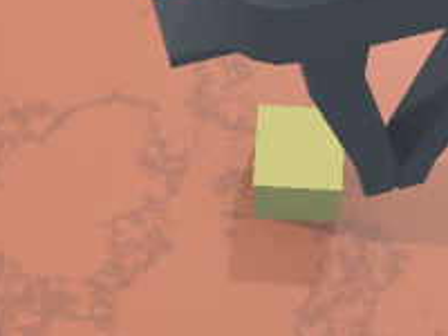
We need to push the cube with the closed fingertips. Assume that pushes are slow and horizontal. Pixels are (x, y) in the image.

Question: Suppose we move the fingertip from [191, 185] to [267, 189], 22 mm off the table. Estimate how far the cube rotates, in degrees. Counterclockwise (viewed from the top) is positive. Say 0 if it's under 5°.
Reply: 30
